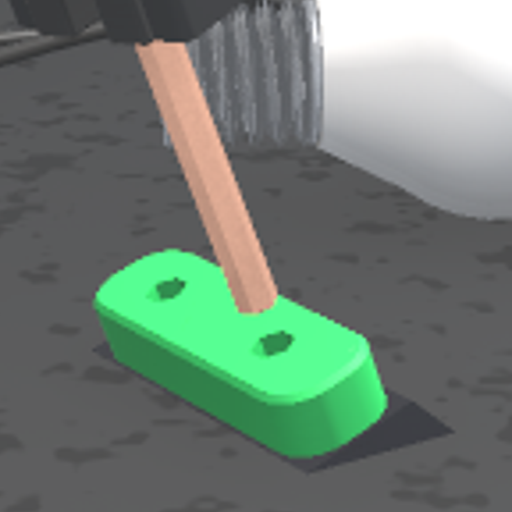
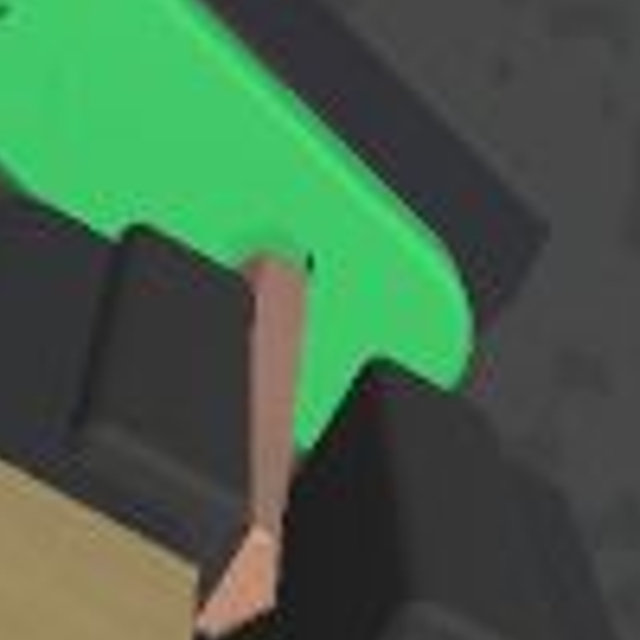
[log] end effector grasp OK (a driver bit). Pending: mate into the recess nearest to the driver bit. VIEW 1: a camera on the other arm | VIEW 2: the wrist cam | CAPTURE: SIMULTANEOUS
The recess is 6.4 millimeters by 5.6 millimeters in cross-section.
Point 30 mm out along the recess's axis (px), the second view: (263, 395)
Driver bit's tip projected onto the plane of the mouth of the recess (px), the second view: (267, 270)
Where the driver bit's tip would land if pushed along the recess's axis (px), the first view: (273, 344)
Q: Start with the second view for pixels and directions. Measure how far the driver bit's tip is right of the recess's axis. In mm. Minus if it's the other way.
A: 0.0
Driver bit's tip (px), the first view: (259, 305)
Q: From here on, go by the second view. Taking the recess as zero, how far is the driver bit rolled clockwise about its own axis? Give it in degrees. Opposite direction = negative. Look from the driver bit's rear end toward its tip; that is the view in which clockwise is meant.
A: -15
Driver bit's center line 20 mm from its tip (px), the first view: (208, 173)
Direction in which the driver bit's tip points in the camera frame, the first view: [0.29, 0.86, 0.43]
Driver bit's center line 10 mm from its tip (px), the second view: (260, 324)
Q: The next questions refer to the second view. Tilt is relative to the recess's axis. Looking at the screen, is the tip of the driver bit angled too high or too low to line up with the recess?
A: Too low
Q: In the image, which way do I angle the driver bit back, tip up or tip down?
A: Tip up
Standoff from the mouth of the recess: 6.2 mm
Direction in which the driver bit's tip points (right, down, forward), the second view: [0.06, -0.16, 0.99]
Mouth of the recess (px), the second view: (267, 270)
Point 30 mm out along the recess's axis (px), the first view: (202, 151)
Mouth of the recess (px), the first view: (272, 344)
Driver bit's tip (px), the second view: (267, 292)
